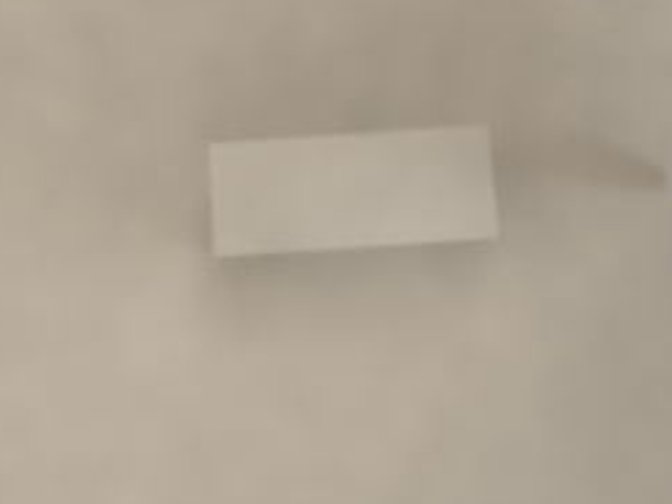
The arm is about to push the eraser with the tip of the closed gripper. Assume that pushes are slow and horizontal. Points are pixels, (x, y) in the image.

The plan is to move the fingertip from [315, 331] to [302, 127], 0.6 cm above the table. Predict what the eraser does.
It slides, and turns clockwise by about 45° (seen from above).
